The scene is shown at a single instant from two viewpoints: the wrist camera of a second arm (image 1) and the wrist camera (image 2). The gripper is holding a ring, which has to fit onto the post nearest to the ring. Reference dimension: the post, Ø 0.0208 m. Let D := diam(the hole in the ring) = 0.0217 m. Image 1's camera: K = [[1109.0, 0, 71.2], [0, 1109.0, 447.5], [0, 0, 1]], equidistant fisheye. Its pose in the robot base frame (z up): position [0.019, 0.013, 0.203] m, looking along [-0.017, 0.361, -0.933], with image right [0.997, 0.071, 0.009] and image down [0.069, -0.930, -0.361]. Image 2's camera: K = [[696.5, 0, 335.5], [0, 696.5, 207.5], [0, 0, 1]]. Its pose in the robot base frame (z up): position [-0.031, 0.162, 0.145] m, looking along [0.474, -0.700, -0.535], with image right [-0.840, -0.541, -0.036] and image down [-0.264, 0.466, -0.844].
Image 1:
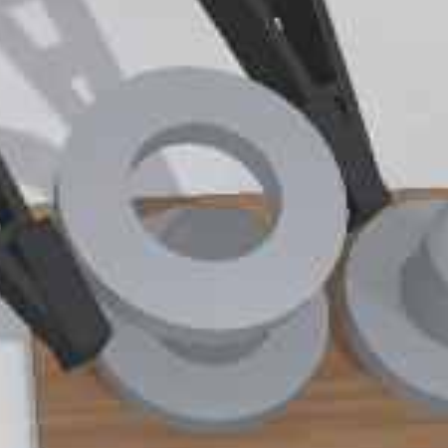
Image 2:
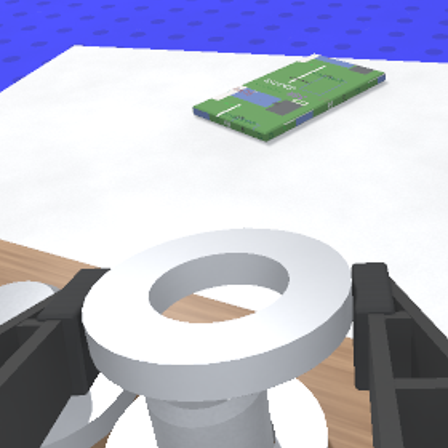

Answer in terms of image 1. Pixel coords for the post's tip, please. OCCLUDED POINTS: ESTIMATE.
[223, 252]

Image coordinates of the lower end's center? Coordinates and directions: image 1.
[196, 209]

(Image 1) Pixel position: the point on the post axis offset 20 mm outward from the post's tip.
[242, 177]

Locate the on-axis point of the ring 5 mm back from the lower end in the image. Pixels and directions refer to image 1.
[204, 194]

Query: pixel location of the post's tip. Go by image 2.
[203, 371]

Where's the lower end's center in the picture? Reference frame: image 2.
[224, 318]

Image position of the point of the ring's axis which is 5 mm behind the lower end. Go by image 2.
[220, 291]

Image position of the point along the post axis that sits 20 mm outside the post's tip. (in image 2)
[185, 279]

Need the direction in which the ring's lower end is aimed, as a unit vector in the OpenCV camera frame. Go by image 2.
[0.06, 0.92, 0.40]

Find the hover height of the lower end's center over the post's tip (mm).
13

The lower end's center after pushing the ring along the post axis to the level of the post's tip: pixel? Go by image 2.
[234, 378]

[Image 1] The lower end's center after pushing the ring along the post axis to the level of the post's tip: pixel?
[187, 257]

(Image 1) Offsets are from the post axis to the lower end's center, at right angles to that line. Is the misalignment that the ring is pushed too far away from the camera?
No

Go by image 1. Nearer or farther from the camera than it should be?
nearer

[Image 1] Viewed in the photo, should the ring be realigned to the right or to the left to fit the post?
Right

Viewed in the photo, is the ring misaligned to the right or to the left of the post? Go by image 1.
Left

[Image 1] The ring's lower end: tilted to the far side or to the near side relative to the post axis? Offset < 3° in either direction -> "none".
Far side

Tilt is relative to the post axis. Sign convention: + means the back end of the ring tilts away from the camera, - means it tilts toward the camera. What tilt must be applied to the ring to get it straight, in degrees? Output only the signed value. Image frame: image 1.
+6
